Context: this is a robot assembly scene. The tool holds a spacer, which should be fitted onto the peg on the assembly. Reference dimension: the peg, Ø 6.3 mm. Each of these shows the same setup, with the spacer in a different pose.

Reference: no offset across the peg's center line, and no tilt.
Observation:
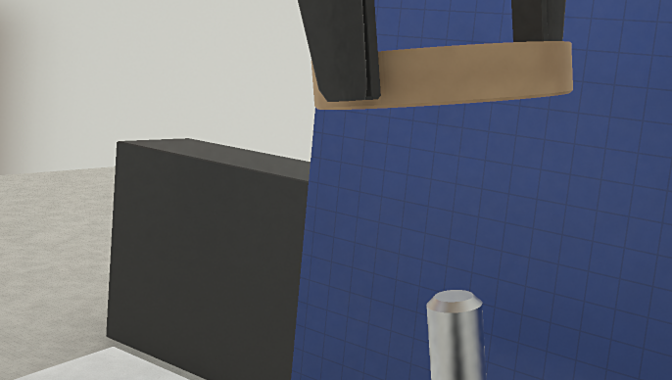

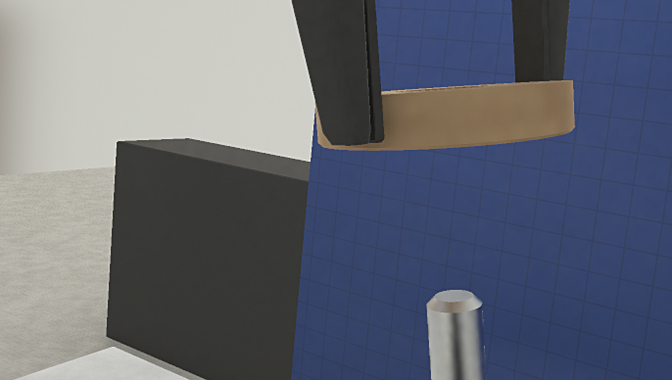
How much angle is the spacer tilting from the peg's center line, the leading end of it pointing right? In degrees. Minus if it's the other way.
0
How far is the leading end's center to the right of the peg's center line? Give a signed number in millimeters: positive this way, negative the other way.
0.0
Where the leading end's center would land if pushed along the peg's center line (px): (454,295)

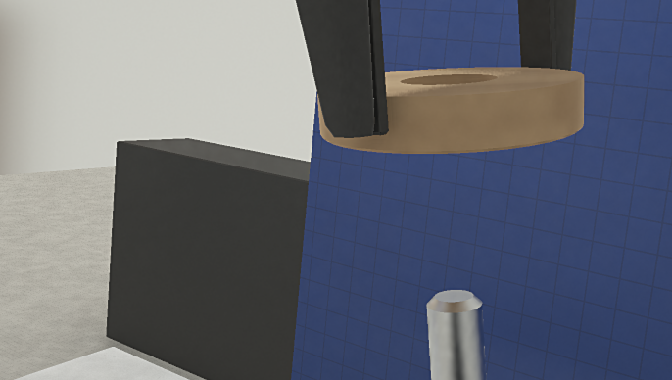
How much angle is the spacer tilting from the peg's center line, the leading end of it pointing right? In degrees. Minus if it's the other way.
-1
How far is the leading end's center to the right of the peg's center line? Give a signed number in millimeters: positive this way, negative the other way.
0.7
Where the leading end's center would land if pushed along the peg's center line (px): (460,299)

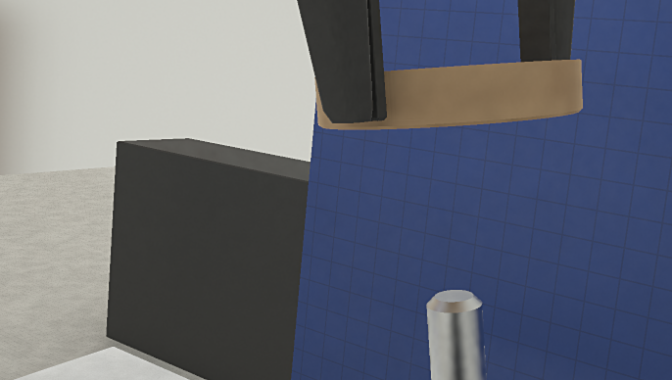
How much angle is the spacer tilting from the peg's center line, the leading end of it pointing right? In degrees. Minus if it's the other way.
0
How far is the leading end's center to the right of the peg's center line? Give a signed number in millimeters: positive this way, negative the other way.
0.6
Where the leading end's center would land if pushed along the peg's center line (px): (459,300)
